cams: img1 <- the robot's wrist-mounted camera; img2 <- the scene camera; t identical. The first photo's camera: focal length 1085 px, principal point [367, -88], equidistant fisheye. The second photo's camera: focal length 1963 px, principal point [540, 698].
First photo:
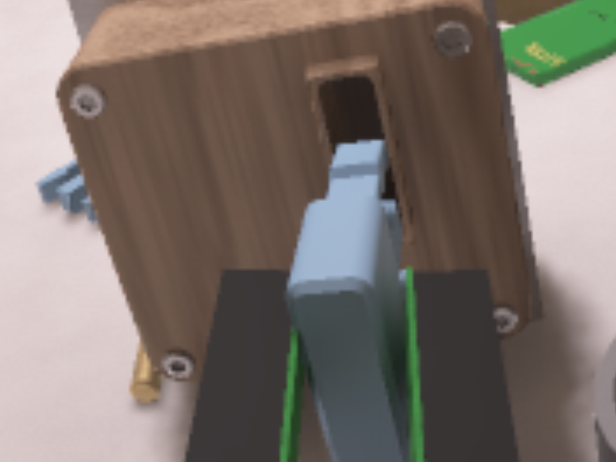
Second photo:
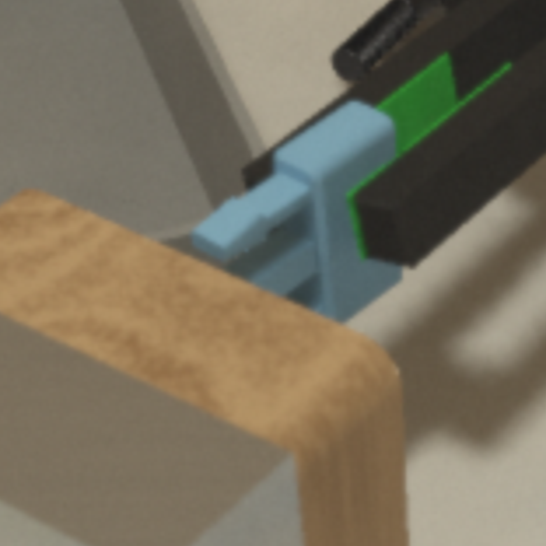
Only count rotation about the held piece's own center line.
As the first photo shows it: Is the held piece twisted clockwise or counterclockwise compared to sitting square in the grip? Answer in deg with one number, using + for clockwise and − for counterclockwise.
-10

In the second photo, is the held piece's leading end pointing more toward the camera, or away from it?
toward

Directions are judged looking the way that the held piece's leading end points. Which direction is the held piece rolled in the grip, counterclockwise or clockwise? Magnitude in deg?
counterclockwise, 10°

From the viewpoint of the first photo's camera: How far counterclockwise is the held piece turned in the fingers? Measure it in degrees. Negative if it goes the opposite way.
10
